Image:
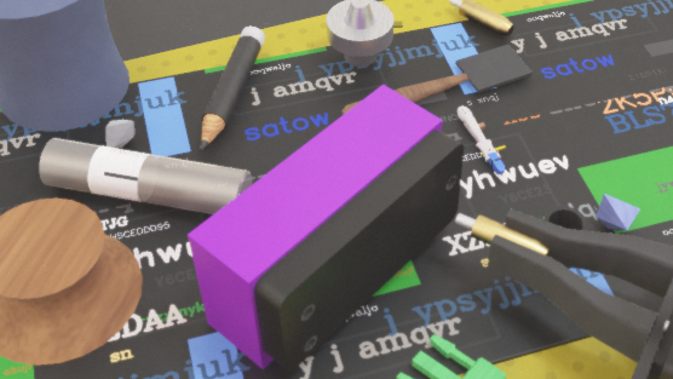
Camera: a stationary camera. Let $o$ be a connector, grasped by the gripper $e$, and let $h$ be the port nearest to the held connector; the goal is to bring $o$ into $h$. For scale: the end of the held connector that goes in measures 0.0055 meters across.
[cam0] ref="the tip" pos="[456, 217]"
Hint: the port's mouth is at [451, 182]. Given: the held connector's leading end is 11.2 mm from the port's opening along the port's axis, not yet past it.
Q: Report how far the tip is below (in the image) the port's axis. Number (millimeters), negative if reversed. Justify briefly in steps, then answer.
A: Tip at [456, 217], port at [451, 182]
Gap along the axis ≈ 11.2 mm
Pushed straight in, it lands at [439, 206]
Its miss has a component of 26.7 px down in the image
Scale that way ≈ 1.97 px/mm
Offset = 26.7 / 1.97 = 13.6 mm
Final answer: 13.6

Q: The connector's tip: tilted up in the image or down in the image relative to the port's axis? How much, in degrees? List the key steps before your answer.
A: Tip at [456, 217]
20 mm back along its center line: [492, 232]
If it were straight, that would be at [487, 238]
The difference has a component of 6.9 px up in the image
At about 2.01 px/mm, that's 6.9 / 2.01 = 3.4 mm
Its tail end leans asin(3.4 / 20) = 10° that way, so its tip points down in the image
Final answer: down, 10°

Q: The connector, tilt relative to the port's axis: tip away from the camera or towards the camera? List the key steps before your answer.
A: If it were straight, the connector would be seen about 69° from end-on
It's seen about 76° from end-on
Its tail end leans 76 - 69 = 7° away from the camera, so its tip points towards the camera
Final answer: towards

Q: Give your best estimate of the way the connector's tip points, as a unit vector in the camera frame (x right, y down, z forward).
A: [-0.88, -0.36, 0.30]

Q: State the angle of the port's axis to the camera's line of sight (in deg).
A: 68°
